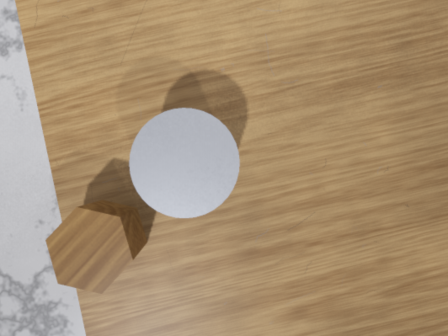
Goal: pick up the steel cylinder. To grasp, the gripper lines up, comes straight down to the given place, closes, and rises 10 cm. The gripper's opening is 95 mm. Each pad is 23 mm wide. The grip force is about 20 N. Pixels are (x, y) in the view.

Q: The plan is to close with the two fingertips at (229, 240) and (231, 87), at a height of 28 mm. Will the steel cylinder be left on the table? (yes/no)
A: yes
